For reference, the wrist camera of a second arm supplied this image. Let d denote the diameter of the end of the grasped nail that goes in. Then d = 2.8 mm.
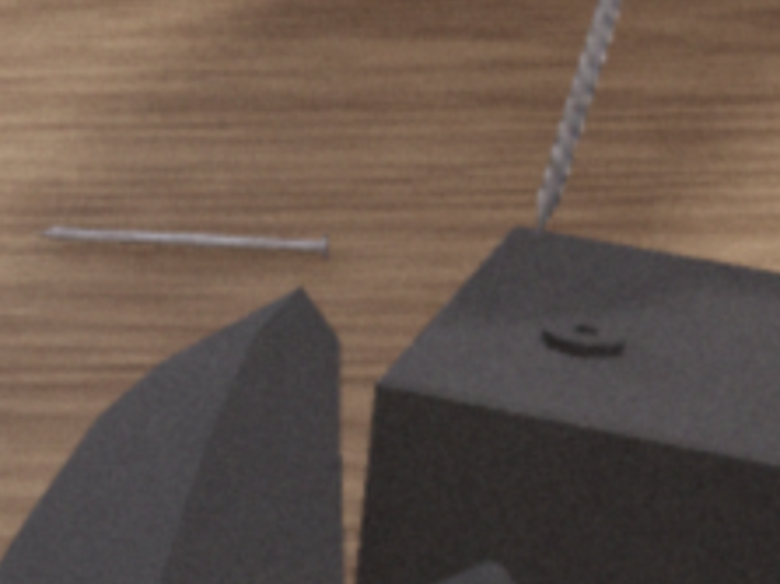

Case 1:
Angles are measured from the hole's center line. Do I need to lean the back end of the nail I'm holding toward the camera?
Yes.

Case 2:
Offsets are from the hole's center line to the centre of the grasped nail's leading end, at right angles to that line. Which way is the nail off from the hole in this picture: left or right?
left

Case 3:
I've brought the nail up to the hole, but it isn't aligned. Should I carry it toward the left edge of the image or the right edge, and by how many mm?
The right edge, 7.7 mm

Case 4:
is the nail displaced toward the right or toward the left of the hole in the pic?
toward the left

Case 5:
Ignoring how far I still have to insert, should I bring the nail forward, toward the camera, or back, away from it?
I should bring it forward.

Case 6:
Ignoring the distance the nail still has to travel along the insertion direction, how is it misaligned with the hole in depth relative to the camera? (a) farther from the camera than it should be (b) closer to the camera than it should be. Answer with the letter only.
a

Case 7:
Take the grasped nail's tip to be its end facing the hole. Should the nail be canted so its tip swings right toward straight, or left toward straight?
Right

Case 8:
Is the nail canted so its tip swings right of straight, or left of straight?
Left
